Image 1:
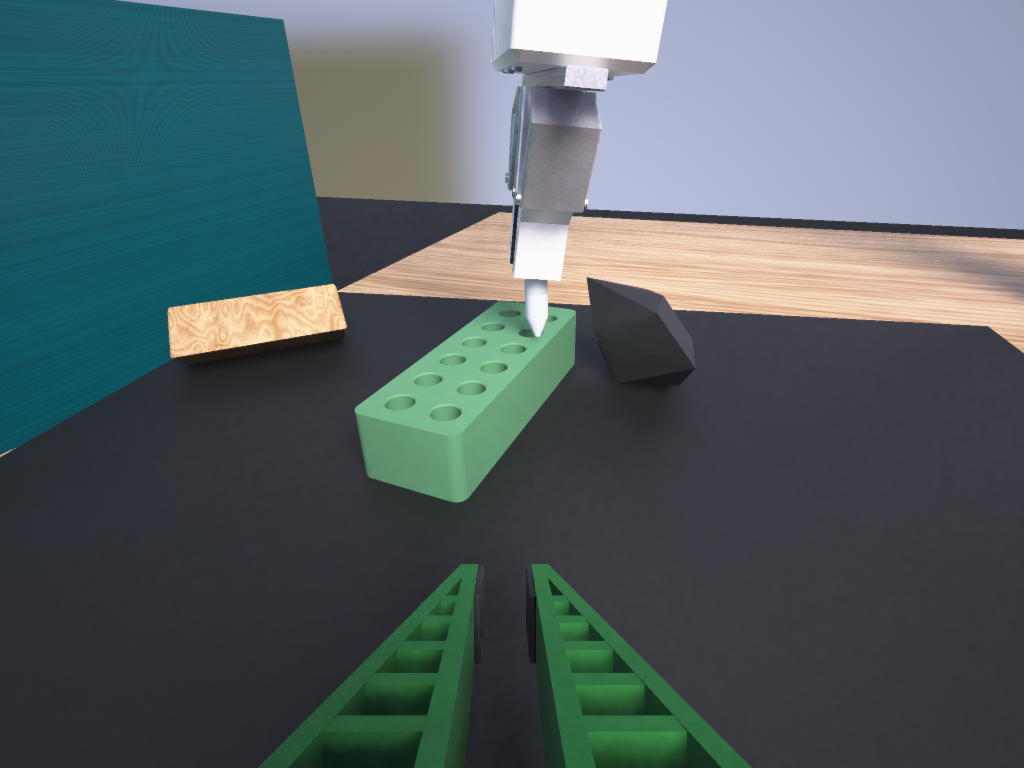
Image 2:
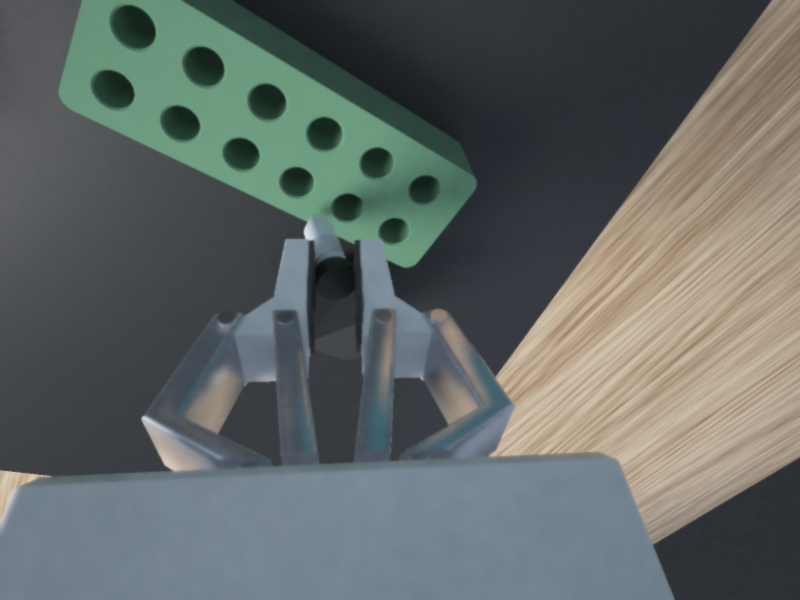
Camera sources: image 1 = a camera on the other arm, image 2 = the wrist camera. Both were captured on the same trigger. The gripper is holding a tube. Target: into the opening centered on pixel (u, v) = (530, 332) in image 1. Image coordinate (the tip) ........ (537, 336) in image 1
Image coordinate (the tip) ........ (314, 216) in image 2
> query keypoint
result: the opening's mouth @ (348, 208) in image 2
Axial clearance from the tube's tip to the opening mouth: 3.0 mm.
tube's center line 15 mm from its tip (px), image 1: (536, 304)
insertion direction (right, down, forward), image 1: [0.03, 0.88, 0.47]
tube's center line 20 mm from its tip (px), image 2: (324, 246)
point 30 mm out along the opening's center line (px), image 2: (350, 254)
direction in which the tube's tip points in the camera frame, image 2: [-0.29, -0.63, 0.72]
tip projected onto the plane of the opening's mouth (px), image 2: (314, 212)
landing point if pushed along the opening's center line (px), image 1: (537, 341)
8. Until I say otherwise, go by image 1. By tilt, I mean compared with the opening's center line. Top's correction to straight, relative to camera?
11.1° toward the camera.
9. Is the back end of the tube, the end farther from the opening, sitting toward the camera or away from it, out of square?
Away from it
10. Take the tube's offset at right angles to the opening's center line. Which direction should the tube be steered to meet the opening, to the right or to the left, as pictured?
It should be steered to the left.
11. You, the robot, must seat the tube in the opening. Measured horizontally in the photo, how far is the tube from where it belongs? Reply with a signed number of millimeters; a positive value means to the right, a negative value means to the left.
+3.5 mm
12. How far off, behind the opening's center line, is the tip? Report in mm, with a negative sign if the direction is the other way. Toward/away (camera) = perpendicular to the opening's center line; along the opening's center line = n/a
-12.2
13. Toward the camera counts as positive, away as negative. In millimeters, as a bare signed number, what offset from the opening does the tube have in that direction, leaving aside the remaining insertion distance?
12.2
